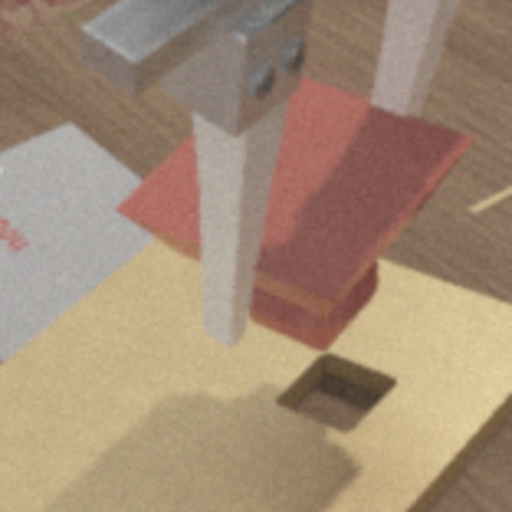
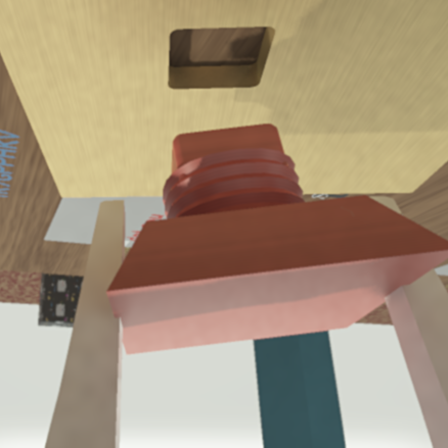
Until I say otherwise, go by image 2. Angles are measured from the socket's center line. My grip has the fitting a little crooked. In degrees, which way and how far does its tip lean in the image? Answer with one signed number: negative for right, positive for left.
7°

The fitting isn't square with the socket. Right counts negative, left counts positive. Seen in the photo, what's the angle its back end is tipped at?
-7°

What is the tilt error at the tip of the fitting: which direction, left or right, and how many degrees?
Left, 7°

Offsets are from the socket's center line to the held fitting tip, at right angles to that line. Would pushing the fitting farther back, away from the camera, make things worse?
Yes

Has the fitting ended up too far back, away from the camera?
Yes

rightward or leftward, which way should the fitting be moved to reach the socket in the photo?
rightward

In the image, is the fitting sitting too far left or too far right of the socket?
Left

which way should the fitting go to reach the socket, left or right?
right

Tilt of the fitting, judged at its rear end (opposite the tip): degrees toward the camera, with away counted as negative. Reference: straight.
2°

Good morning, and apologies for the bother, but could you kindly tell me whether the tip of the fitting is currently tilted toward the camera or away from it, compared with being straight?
Away

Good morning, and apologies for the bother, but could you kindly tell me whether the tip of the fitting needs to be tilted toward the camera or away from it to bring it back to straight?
Toward
